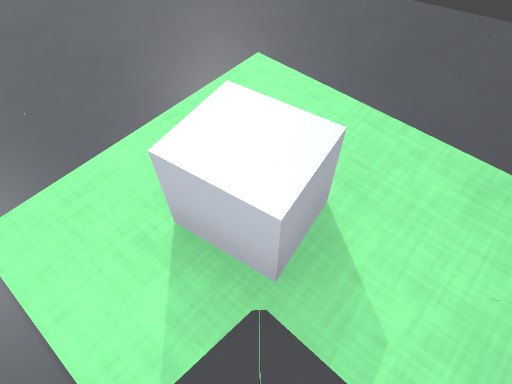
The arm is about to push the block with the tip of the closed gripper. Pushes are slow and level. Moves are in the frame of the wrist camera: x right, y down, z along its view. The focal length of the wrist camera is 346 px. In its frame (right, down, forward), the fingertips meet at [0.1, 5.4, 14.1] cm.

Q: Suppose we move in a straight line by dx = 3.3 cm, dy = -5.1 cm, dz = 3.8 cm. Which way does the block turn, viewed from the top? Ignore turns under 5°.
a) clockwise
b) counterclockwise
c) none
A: c

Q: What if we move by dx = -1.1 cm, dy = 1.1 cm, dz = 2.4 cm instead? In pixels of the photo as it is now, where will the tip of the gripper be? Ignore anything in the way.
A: [236, 329]
